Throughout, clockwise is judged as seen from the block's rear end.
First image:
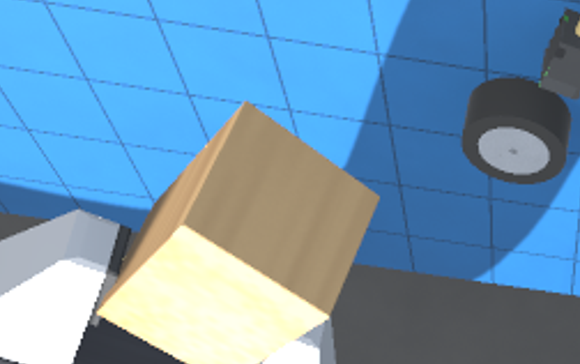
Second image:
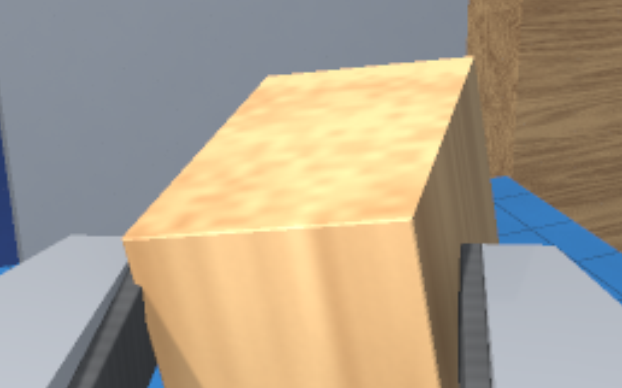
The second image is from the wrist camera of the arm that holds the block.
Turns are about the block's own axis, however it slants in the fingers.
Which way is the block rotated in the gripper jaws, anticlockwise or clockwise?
Anticlockwise
